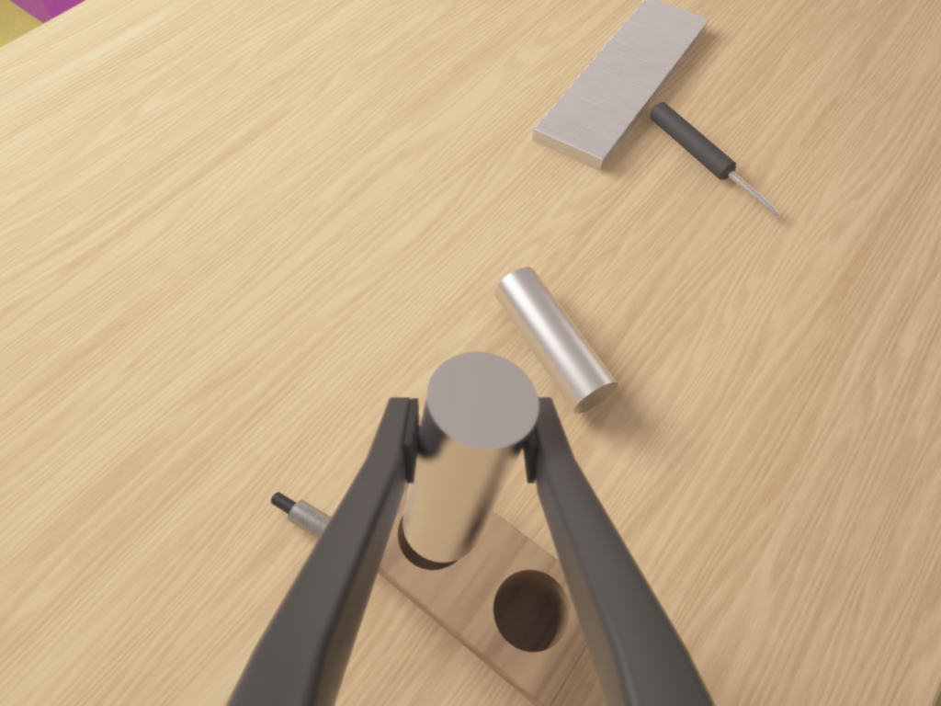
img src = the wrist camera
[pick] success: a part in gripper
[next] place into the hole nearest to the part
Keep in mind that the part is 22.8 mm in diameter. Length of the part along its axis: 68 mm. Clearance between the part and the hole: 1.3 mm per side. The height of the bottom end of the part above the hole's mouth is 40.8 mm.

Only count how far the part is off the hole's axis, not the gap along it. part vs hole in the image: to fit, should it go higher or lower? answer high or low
high
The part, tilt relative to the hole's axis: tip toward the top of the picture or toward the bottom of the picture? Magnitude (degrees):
down, 8°
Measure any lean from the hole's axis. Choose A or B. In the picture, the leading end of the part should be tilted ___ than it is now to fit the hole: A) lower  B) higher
B
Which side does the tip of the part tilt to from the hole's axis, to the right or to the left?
left
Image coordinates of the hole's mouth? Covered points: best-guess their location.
(433, 532)
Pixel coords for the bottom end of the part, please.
(442, 522)
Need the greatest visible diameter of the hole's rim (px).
74 px
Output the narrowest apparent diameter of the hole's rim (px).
72 px
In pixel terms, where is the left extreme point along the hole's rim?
(397, 532)
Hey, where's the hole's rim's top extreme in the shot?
(434, 496)
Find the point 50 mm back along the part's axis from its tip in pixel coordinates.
(469, 439)
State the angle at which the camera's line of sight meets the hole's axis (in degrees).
13°
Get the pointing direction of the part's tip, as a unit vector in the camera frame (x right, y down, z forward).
[-0.16, 0.58, 0.80]
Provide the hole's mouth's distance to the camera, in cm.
22.6 cm
